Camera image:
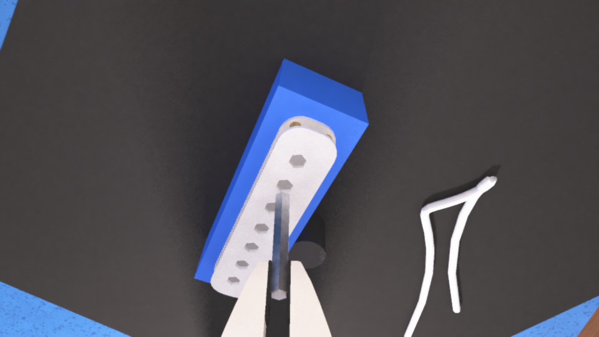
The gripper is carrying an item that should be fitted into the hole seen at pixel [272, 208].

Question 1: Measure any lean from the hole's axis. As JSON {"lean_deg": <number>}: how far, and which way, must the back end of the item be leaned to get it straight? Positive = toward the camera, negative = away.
{"lean_deg": 6}

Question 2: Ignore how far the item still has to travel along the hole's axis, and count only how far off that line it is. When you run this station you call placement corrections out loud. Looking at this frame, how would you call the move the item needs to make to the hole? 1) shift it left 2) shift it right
1

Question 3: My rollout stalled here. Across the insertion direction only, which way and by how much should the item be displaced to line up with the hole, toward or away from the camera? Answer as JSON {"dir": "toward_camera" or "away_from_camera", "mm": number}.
{"dir": "away_from_camera", "mm": 10.3}

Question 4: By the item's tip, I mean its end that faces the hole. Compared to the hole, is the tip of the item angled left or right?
Left.

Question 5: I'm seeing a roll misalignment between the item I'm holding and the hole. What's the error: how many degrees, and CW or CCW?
24° CCW
